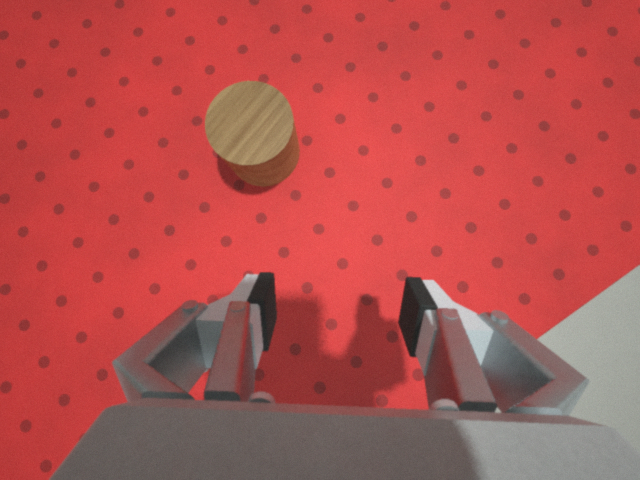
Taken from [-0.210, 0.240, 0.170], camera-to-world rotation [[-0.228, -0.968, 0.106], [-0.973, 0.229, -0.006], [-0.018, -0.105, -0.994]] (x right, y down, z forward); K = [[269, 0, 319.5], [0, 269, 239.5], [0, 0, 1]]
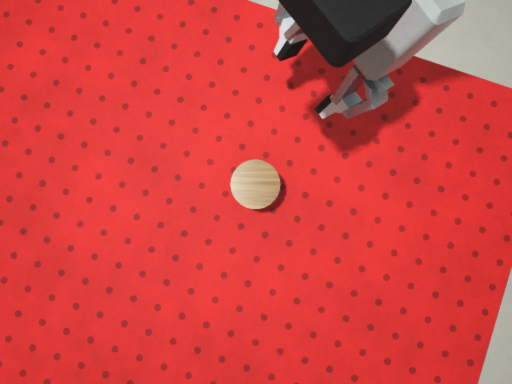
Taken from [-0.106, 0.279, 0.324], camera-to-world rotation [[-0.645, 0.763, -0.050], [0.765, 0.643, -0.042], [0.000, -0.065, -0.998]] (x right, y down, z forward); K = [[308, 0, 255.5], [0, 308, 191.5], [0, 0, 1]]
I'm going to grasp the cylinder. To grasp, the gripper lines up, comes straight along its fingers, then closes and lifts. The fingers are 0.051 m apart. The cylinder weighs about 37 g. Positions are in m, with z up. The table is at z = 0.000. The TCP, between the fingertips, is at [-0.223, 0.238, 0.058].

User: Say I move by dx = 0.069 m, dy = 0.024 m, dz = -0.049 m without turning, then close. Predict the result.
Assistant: A finger catches its edge, and pushes it aside.

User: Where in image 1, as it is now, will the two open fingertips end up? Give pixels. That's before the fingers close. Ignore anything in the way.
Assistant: [229, 187] and [312, 189]

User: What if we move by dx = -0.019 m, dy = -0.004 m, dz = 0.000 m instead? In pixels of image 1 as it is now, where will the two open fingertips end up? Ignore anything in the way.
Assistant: [295, 341] and [422, 346]

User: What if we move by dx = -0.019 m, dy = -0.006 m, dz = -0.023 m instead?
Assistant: [305, 327] and [411, 331]
